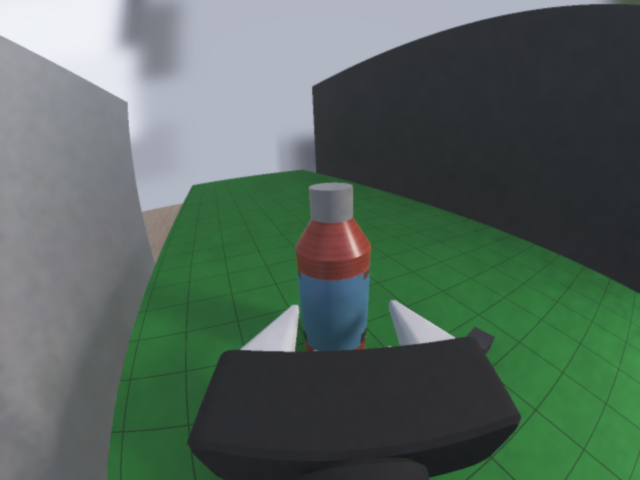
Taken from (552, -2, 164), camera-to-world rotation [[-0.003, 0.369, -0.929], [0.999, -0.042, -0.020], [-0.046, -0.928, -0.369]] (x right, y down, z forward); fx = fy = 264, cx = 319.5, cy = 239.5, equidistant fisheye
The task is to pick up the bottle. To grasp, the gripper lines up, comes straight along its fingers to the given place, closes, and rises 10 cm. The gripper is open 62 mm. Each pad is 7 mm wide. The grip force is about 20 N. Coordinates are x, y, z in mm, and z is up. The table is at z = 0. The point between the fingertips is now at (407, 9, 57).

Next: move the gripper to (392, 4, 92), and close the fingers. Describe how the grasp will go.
It's held firmly, and lifts cleanly.

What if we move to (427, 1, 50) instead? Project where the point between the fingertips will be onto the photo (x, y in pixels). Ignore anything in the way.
(332, 335)

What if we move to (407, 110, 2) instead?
(459, 347)

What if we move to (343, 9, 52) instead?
(338, 269)

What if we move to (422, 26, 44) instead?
(370, 335)
